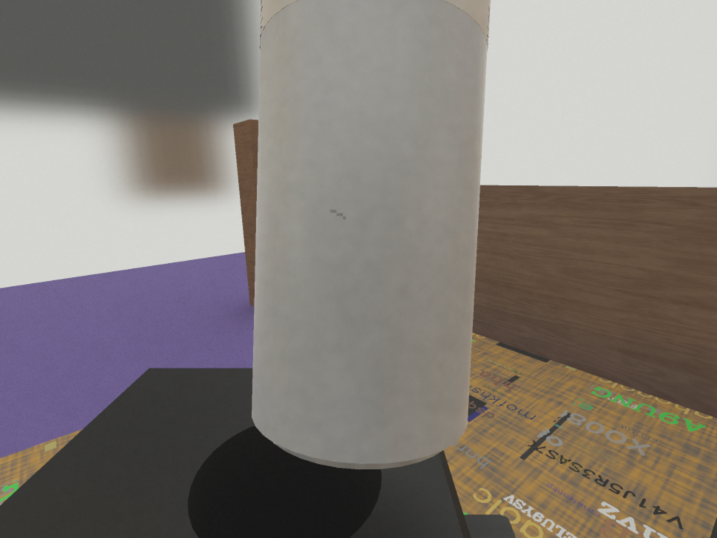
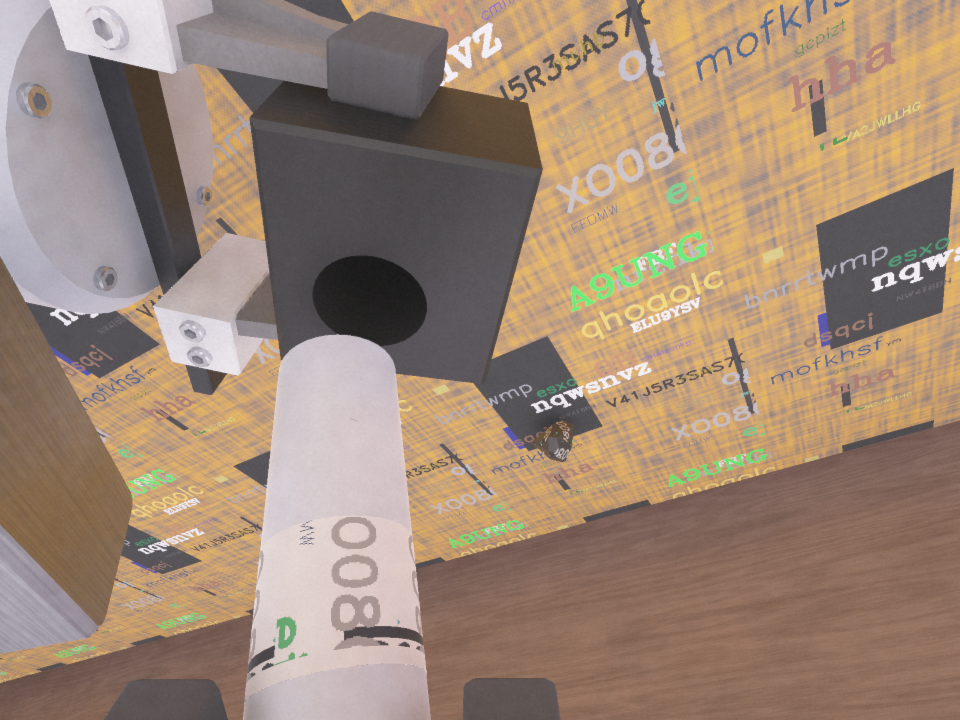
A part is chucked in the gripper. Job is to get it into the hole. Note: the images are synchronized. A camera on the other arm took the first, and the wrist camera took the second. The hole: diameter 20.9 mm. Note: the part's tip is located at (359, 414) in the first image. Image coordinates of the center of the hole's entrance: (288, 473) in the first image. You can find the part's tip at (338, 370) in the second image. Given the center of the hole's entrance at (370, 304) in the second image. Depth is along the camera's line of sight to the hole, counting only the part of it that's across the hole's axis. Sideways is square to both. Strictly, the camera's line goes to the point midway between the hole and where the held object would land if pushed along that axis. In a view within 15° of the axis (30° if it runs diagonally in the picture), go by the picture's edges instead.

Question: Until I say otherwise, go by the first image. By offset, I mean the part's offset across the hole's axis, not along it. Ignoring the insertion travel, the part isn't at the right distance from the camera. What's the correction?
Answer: Move it farther from the camera.
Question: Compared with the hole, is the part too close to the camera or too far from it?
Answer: Too close
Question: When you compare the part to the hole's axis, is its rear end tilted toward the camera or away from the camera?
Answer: away
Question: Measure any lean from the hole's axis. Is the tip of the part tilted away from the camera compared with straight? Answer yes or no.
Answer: no
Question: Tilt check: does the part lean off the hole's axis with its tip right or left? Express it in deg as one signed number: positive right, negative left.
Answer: -3
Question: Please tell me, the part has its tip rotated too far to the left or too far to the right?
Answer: Too far to the left.
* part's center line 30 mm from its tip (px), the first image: (371, 96)
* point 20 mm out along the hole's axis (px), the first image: (280, 305)
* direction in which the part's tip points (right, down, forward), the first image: [-0.04, 1.00, 0.05]
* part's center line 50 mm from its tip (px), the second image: (339, 694)
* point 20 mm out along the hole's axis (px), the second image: (351, 382)
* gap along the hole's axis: 10.3 mm
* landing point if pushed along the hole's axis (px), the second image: (349, 333)
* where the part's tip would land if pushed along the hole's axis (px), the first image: (359, 502)
